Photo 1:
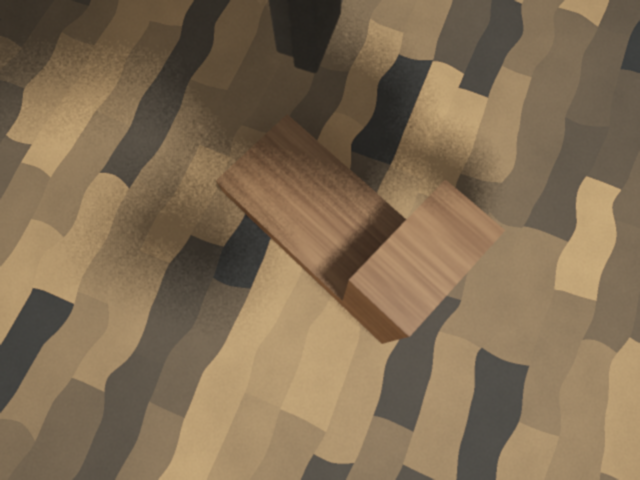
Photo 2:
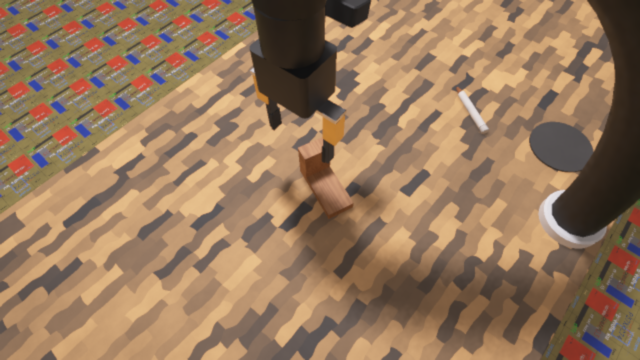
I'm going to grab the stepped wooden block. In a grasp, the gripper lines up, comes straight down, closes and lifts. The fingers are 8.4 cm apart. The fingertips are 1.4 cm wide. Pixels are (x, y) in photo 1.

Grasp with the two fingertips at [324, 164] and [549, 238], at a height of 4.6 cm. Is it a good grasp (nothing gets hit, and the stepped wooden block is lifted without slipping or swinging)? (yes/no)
no
